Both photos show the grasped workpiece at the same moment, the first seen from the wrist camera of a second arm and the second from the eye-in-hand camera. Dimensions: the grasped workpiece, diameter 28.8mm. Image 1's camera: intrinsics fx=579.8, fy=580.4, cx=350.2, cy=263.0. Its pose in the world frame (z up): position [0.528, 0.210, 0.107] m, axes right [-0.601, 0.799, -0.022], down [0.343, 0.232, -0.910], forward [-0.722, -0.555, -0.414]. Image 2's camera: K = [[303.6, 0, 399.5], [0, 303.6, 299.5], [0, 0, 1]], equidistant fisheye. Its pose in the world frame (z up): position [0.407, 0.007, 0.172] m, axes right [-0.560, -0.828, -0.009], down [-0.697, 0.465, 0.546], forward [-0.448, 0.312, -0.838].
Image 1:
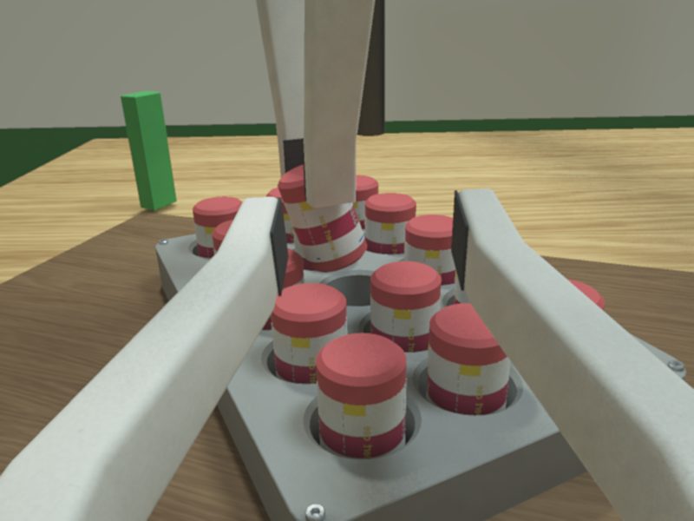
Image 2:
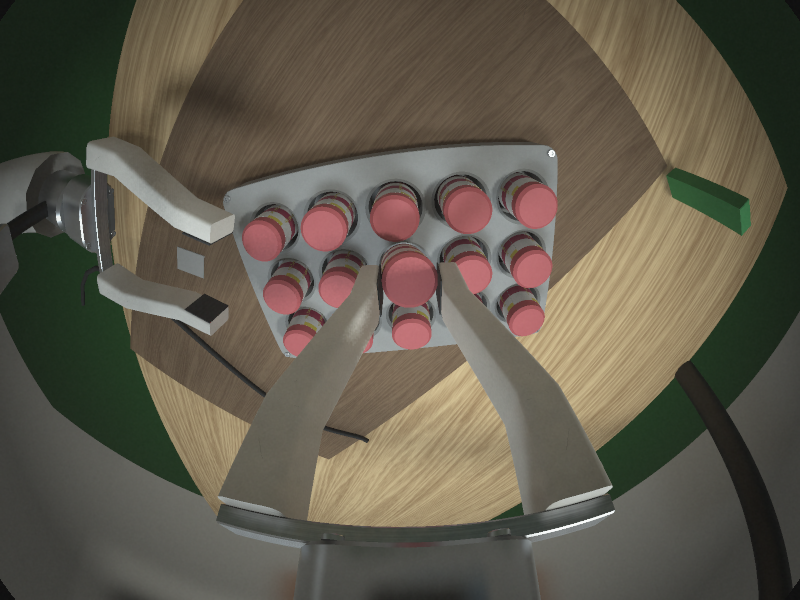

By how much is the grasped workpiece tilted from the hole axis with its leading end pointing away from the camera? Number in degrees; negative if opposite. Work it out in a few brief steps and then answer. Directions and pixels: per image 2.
If it were straight, the grasped workpiece would be seen about 27° from end-on
It's seen about 11° from end-on
Its rear end leans 27 - 11 = 16° towards the camera, so its leading end points away from the camera
=> 16
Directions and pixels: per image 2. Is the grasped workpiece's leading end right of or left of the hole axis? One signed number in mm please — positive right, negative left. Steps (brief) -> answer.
Leading end at x=403, y=265, hole at x=404, y=266
Gap along the axis ≈ 16.8 mm
Pushed straight in, it lands at x=403, y=254
Its miss has a component of 0.7 px left
Scale that way ≈ 1.43 px/mm
Offset = 0.7 / 1.43 = 0.5 mm
=> -0.5
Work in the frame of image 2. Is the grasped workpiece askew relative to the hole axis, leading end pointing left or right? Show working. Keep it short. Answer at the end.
Leading end at x=403, y=265
30 mm back along its center line: x=407, y=275
If it were straight, that would be at x=403, y=289
The difference has a component of 4.4 px right
At about 1.81 px/mm, that's 4.4 / 1.81 = 2.4 mm
Its rear end leans asin(2.4 / 30) = 5° that way, so its leading end points left
=> Left
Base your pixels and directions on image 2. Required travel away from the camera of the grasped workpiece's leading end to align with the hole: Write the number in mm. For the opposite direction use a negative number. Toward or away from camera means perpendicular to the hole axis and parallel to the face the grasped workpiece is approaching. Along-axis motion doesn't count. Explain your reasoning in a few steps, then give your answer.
Image 2: leading end at x=403, y=265, hole at x=404, y=266
Image 1: leading end at x=338, y=258, hole at x=358, y=286
Let g be the gap along the axis, d the offset away from image 2's camera, and s the offset to the right in image 2
s ≈ -0.5 mm
In image 2 it looks -0.9 mm out along the axis: 0.45 g + 0.89 d = -0.9
In image 1 it looks 13.4 mm out along the axis: 0.89 g + 0.15 d + 0.42 s = 13.4
Solving: g = 16.9 mm, d = -9.6 mm
=> 9.6
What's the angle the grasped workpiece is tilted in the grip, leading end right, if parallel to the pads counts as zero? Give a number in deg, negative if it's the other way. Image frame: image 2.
-5
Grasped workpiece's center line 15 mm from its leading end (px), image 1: x=328, y=230
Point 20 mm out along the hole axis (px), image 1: x=357, y=249
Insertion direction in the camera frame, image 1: [0.02, 0.91, 0.41]
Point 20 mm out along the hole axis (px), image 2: x=404, y=280
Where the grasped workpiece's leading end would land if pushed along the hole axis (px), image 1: x=340, y=290
